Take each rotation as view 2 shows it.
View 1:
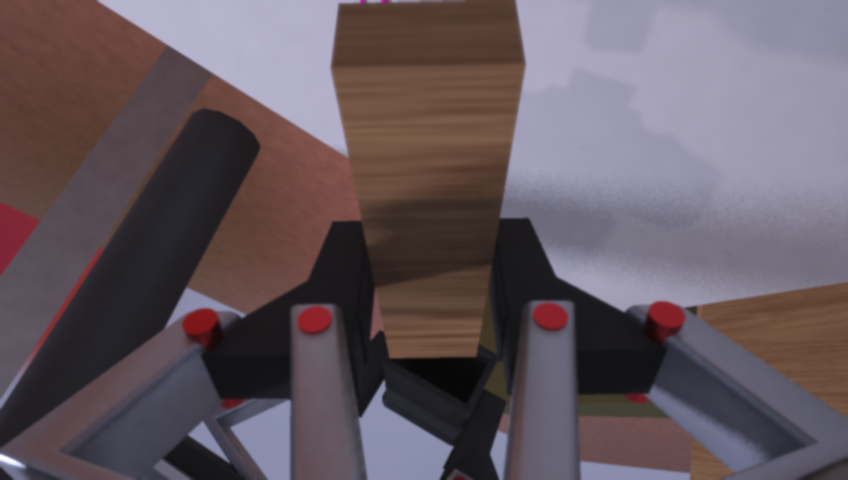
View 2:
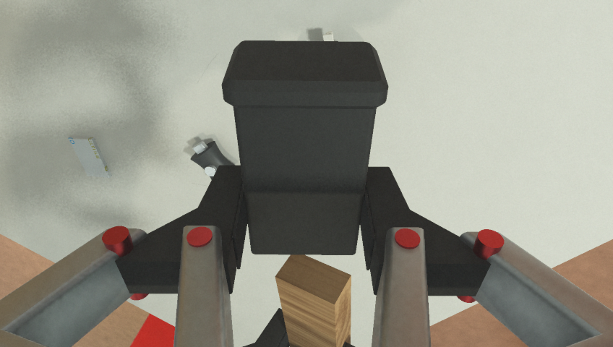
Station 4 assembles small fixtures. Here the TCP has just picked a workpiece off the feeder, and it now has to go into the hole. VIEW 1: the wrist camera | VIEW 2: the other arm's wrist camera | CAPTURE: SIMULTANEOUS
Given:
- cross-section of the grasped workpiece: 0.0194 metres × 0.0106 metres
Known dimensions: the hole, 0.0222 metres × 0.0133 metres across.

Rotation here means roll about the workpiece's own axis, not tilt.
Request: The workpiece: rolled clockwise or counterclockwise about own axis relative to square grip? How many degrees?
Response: 0 deg

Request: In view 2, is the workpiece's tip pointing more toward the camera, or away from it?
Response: toward
